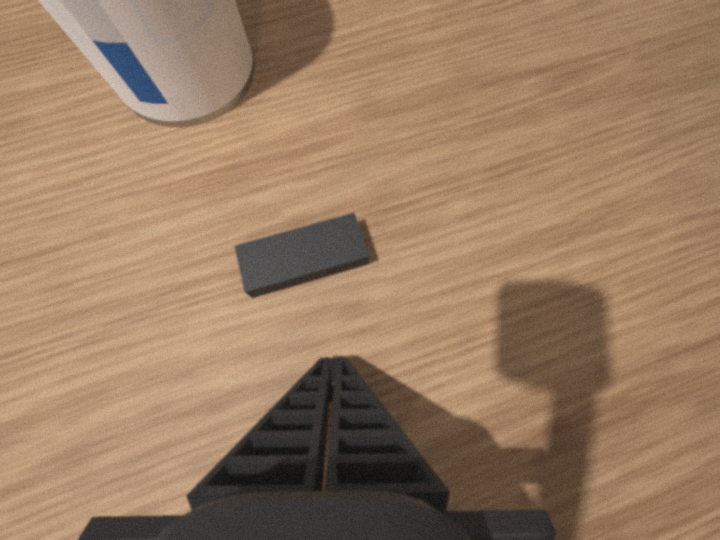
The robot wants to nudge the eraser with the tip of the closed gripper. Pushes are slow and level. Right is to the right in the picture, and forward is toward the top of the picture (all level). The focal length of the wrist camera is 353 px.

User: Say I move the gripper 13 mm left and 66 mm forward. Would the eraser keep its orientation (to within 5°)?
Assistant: No

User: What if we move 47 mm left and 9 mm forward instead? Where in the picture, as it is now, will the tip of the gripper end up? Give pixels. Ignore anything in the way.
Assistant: (219, 343)

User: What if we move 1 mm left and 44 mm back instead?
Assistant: (329, 492)

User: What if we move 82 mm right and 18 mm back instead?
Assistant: (545, 413)
